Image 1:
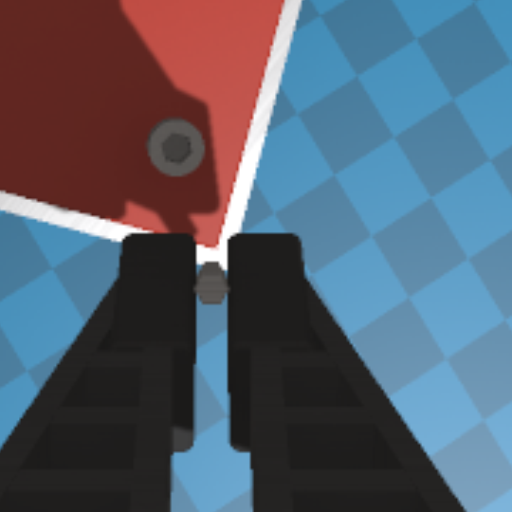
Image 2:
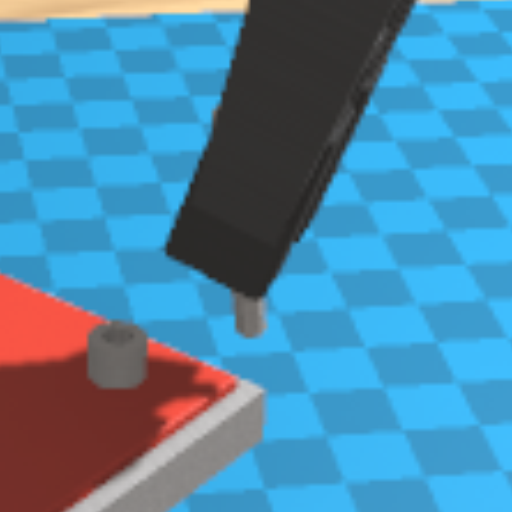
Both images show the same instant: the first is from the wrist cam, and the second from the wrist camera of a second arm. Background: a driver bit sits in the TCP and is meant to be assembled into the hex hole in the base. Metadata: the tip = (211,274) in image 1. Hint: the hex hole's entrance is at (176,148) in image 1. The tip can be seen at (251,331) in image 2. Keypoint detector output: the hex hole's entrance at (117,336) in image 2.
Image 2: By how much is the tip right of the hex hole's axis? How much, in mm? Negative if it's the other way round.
17
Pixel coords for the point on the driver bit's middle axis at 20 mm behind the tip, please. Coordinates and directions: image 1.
(211,283)
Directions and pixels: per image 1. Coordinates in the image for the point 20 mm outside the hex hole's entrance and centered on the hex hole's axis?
(187,161)
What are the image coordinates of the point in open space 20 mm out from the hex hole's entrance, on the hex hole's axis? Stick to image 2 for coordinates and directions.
(119,200)
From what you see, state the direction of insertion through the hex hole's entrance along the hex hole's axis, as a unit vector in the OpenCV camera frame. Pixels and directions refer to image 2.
[-0.01, 0.88, 0.47]
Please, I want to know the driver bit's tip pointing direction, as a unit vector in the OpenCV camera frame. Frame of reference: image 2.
[0.13, 0.86, 0.50]
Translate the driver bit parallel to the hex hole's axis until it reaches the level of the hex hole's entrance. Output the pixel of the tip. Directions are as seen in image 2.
(250,347)
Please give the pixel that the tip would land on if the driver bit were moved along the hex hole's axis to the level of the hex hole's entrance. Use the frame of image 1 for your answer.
(209,271)
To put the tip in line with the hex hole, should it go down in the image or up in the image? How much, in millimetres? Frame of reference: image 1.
16 mm up
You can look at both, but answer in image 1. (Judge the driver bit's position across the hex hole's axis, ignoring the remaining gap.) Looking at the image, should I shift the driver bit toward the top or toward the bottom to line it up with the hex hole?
Shift it toward the top of the image.
